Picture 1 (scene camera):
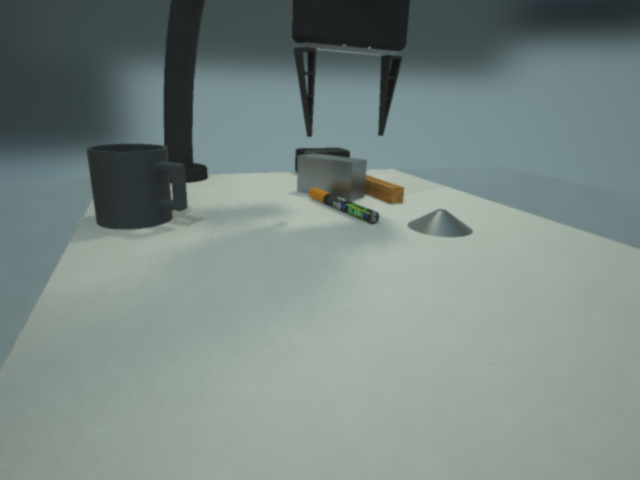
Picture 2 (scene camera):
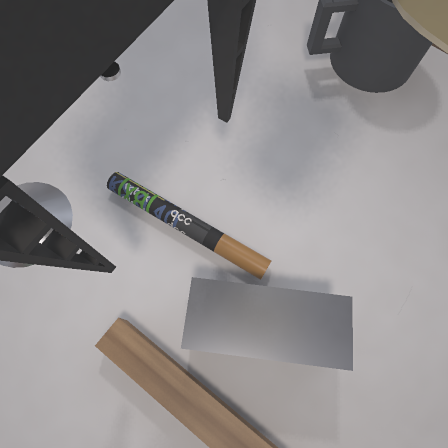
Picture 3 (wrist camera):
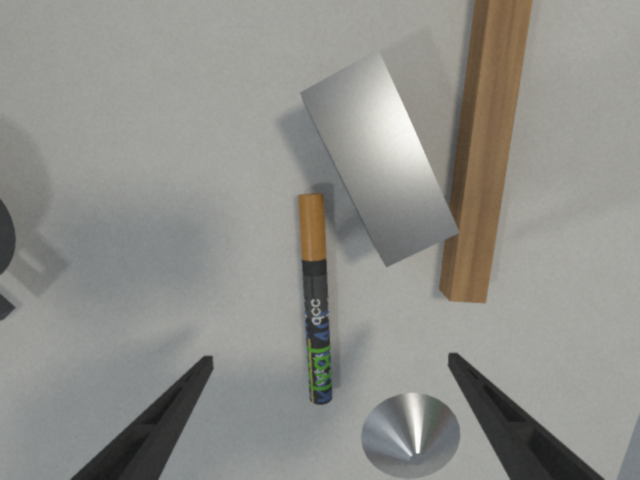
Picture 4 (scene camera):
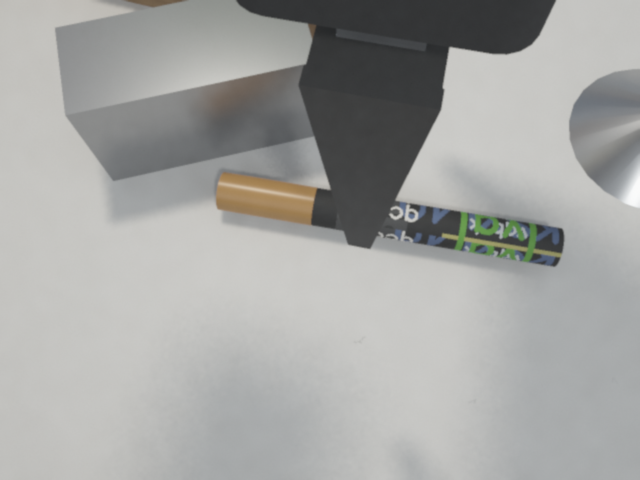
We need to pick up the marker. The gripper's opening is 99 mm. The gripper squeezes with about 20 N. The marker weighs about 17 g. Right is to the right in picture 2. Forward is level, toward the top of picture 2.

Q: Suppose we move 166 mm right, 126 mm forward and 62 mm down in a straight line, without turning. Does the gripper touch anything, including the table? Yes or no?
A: Yes
